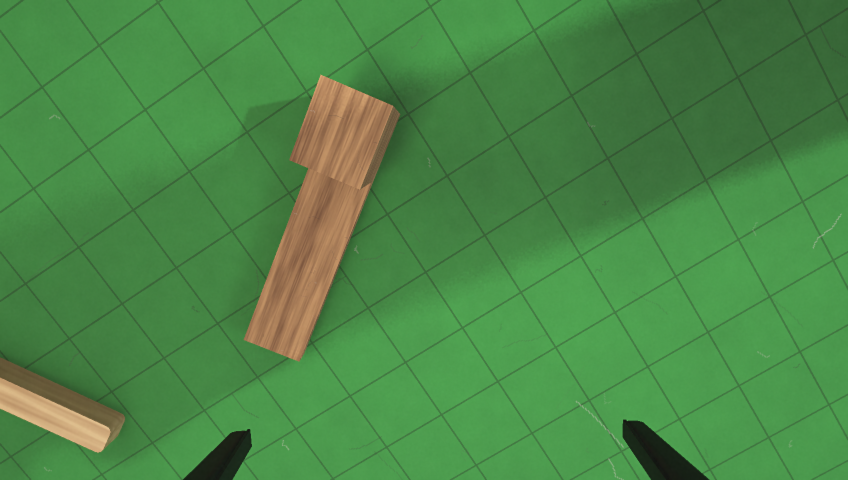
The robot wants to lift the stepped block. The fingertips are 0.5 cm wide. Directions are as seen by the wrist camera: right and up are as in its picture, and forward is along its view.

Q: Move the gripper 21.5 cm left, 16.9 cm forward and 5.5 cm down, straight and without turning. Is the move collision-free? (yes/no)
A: yes

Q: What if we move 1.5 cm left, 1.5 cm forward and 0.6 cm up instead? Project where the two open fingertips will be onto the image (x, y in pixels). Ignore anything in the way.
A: [220, 397] and [554, 388]

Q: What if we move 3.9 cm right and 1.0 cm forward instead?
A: [395, 425] and [744, 416]

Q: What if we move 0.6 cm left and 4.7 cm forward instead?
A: [276, 389] and [555, 381]

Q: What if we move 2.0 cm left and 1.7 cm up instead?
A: [177, 377] and [547, 367]

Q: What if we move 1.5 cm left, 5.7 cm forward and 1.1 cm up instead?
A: [261, 353] and [527, 346]

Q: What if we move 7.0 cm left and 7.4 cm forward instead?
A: [141, 371] and [386, 364]

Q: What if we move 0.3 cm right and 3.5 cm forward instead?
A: [294, 399] and [593, 391]
